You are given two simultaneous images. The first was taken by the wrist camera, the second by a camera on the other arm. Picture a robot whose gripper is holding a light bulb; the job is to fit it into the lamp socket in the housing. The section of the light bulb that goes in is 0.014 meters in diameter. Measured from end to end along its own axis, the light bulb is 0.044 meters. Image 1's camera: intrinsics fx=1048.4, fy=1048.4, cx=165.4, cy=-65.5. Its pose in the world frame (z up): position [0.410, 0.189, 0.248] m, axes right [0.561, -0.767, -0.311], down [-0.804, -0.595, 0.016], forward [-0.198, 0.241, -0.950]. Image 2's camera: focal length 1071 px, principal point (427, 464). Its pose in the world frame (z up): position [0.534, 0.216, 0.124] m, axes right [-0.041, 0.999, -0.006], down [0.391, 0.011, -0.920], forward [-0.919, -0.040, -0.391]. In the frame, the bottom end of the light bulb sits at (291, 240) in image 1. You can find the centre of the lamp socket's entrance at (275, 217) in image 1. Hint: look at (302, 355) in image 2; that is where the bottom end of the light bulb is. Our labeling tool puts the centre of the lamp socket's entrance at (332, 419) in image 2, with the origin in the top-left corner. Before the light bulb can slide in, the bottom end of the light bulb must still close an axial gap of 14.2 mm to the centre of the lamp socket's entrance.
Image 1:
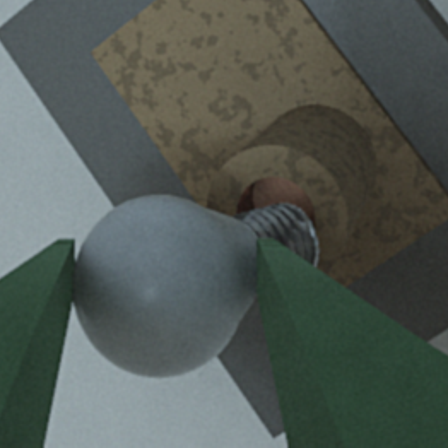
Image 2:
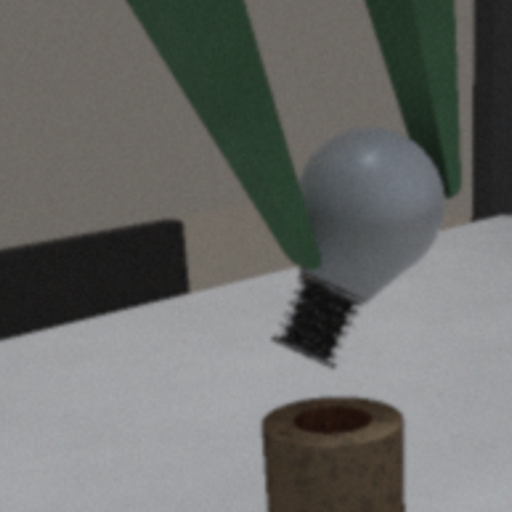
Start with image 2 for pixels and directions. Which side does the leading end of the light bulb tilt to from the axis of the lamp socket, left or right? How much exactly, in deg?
27° left
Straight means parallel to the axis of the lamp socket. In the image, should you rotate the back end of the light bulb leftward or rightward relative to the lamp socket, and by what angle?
Leftward, 27°
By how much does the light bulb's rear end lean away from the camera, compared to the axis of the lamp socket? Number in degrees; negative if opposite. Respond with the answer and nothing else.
17
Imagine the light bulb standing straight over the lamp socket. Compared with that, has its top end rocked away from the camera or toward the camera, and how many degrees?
Away from the camera, 17 degrees.
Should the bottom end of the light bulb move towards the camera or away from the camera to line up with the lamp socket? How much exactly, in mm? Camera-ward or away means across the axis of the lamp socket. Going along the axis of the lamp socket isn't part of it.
3.0 mm away
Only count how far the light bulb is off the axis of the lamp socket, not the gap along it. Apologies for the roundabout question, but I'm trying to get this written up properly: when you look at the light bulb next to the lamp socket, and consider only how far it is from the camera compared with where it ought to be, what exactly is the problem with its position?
It's too close to the camera
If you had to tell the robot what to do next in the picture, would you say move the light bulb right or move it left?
I'd say move it right.
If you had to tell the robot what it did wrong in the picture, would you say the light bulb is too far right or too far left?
I'd say it's too far left.
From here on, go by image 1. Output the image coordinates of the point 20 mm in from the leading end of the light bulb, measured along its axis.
(208, 267)
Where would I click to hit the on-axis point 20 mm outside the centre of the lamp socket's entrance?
(251, 248)
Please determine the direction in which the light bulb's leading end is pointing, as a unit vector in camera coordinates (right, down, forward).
[0.76, -0.04, 0.65]
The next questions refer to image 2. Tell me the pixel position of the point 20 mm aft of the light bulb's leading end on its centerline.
(346, 257)
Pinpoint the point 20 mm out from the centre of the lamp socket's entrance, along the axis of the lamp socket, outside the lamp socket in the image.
(328, 320)
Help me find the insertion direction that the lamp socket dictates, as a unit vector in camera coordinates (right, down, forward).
[0.01, 0.92, 0.39]
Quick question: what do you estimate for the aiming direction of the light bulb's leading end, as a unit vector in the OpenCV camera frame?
[-0.41, 0.91, 0.04]
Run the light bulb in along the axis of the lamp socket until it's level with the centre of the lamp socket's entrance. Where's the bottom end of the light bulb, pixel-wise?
(306, 426)
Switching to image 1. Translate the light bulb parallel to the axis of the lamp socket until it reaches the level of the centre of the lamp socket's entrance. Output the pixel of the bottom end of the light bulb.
(306, 218)
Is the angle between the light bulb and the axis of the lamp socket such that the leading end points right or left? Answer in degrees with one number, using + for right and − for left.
32
